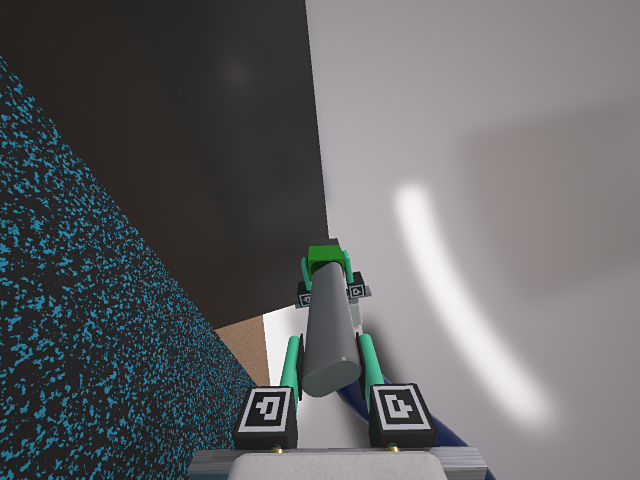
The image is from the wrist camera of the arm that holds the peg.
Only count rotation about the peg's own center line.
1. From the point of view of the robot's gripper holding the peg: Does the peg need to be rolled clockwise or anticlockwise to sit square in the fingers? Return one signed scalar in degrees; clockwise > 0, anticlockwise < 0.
31
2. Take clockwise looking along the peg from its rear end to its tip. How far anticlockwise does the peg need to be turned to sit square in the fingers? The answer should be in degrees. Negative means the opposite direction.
-31
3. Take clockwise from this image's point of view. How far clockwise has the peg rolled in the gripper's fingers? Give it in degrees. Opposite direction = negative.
-31
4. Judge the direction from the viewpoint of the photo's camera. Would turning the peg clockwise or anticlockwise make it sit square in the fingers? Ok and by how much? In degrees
Clockwise, 31°
